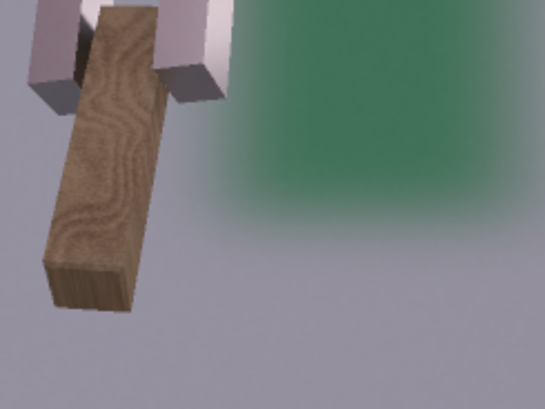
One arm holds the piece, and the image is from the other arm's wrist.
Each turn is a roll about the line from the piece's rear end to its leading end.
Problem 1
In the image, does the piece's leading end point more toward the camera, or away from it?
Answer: Toward

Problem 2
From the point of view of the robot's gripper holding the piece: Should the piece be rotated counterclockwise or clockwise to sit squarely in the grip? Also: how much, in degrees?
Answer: Clockwise, 14°
